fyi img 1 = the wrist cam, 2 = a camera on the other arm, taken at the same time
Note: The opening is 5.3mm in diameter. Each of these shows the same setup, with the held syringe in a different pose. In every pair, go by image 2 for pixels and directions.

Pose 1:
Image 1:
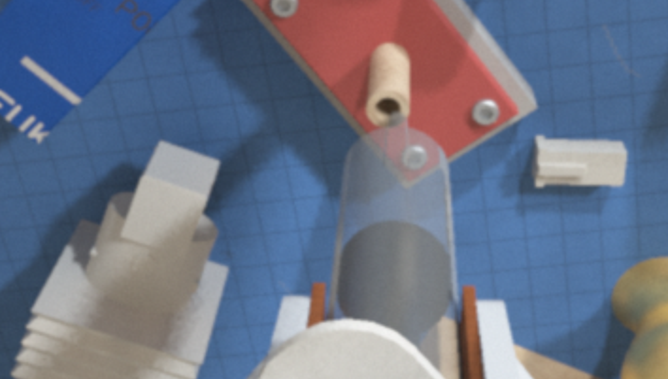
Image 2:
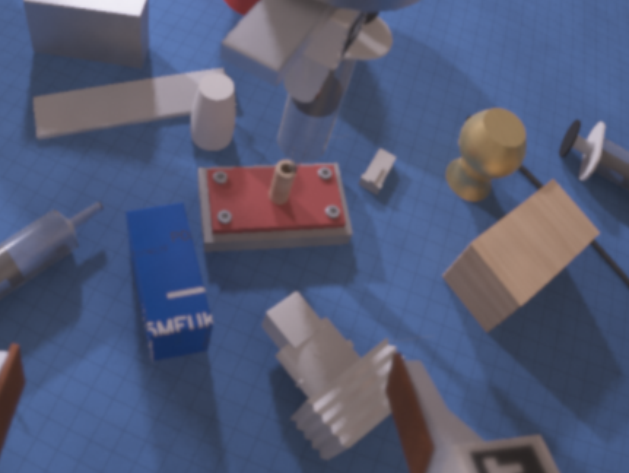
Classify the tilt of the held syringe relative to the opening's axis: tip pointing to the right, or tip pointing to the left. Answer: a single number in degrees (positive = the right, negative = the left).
0.0
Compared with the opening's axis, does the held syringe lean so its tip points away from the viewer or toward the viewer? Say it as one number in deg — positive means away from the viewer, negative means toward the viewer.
0.0
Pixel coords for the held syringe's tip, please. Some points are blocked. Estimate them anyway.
[294, 168]
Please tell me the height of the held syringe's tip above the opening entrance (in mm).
0 mm

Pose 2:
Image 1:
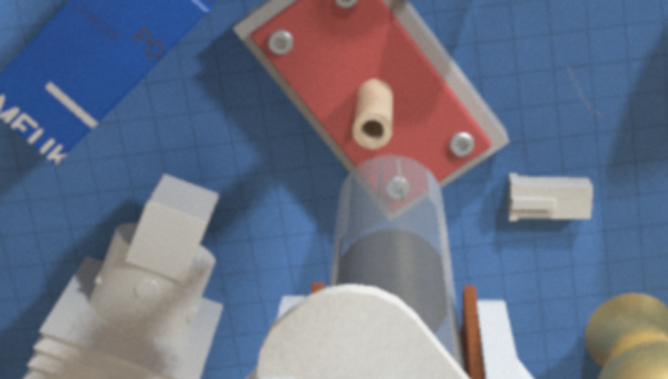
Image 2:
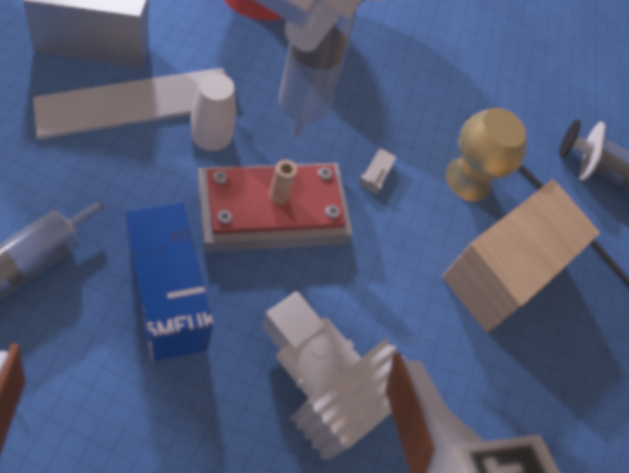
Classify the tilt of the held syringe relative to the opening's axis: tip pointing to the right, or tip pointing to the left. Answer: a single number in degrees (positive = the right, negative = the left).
1.3
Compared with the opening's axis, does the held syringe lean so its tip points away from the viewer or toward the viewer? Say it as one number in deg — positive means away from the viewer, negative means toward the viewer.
-1.2
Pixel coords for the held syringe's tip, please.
[297, 133]
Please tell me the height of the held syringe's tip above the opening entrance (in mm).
19 mm

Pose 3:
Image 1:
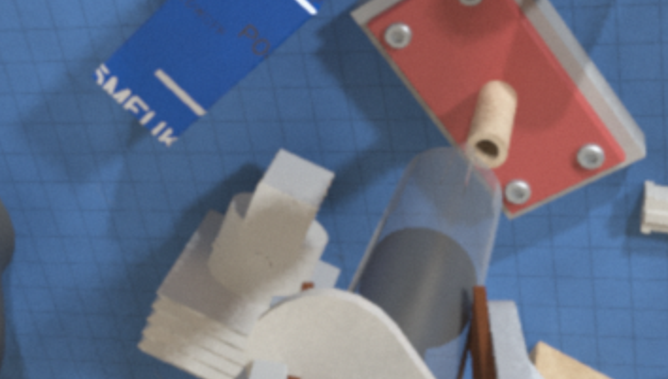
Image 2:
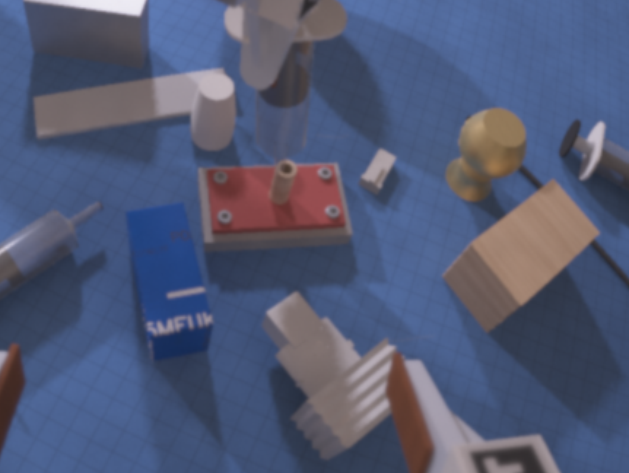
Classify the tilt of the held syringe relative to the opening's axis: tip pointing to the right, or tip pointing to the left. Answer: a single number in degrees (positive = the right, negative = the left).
7.4
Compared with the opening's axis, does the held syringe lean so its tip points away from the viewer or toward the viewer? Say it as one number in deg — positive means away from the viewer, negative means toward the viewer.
-1.5
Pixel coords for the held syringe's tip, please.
[279, 167]
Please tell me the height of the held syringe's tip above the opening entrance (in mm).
4 mm
